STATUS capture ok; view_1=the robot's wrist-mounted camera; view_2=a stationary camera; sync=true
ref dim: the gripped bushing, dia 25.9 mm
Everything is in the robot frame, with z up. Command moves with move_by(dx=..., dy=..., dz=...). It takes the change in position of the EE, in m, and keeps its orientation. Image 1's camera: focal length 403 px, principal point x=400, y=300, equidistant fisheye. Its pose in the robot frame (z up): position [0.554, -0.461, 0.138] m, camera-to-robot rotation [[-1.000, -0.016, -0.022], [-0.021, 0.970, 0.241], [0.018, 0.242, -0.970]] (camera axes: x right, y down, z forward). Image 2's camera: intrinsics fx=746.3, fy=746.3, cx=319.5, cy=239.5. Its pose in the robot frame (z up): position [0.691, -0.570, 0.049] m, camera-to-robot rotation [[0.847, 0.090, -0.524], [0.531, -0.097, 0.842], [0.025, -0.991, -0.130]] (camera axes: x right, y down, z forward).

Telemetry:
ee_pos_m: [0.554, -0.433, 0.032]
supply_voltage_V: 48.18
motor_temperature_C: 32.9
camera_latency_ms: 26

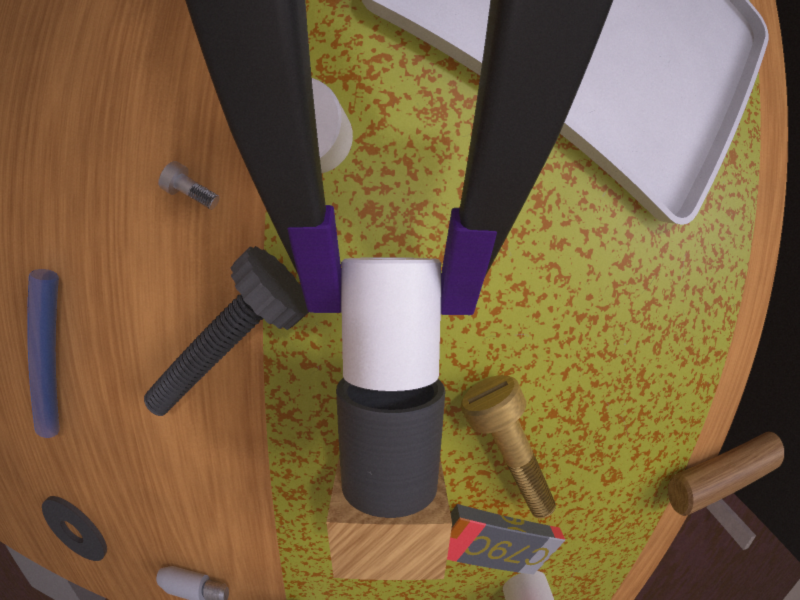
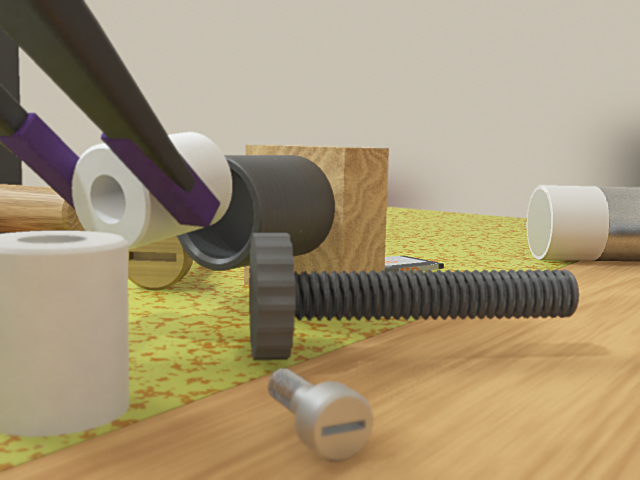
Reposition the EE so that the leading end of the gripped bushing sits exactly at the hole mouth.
move_by(dx=0.000, dy=0.009, dz=-0.010)
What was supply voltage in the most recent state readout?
48.18 V
